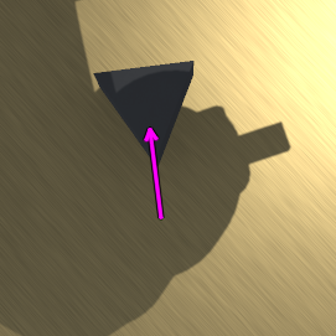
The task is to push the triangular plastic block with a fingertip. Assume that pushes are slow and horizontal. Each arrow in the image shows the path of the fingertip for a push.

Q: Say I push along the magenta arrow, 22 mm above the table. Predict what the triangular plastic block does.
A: It slides along with almost no turn.
